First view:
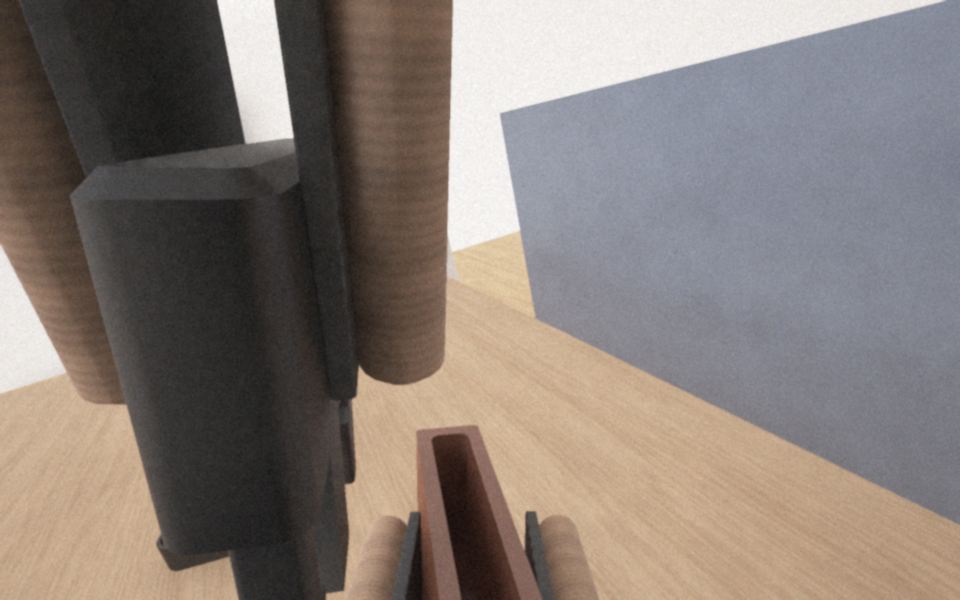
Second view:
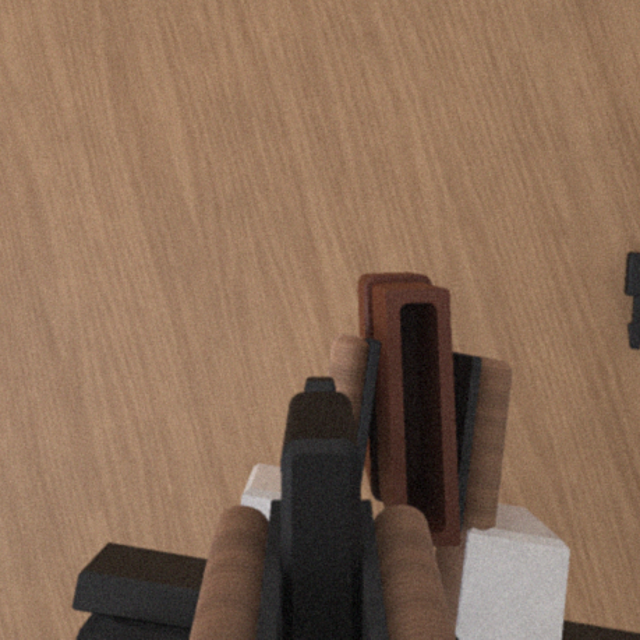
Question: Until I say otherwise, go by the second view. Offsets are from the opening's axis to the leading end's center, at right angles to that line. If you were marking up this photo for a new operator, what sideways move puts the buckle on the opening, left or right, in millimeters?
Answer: Right, 17.2 mm
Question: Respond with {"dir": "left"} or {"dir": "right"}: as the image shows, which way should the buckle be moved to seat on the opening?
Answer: {"dir": "right"}
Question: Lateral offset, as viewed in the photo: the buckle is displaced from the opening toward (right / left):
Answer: Left
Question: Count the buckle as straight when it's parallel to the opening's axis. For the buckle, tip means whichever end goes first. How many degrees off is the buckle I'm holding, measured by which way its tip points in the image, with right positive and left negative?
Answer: 2°
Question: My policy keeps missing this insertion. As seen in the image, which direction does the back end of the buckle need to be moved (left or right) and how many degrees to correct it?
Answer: Right, 2 degrees
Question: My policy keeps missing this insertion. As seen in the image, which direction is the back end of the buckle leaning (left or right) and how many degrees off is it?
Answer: Left, 2 degrees
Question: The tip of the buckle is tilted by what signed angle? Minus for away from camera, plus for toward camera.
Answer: +3°
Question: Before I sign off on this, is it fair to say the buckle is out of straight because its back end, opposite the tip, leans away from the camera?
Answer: Yes
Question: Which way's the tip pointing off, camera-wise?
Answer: Toward the camera.
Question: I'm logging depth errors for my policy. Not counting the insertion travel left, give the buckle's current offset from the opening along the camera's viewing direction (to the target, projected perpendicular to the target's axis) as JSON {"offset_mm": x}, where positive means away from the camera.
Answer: {"offset_mm": 2.9}
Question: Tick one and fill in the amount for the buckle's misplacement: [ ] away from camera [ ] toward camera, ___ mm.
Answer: Away from camera, 2.9 mm
